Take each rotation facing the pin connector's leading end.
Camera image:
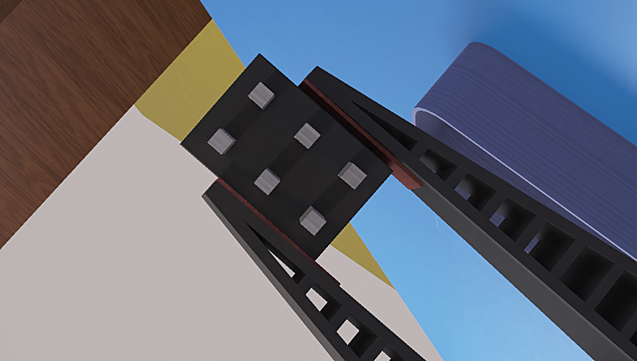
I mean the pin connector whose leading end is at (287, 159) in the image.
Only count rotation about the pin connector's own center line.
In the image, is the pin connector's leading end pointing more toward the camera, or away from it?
toward

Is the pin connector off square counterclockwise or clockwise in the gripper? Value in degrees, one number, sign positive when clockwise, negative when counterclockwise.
0
